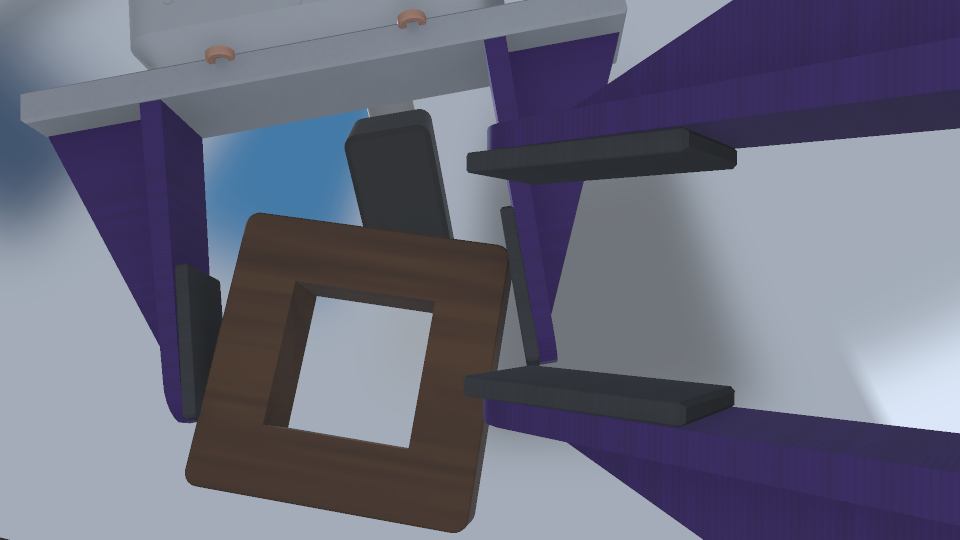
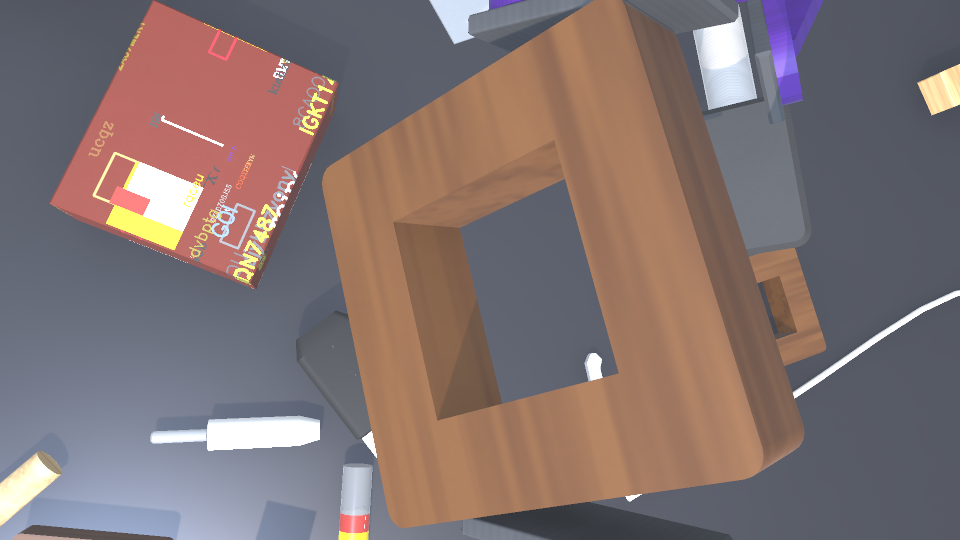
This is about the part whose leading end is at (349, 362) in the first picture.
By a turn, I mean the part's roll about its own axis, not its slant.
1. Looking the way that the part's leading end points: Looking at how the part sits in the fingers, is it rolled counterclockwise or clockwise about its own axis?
Counterclockwise
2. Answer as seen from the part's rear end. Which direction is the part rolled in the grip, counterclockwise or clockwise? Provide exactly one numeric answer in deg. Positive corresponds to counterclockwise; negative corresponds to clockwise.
+18
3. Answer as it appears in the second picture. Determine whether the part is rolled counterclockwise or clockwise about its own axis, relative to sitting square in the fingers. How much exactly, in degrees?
18° counterclockwise
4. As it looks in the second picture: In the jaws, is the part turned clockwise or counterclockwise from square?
Counterclockwise
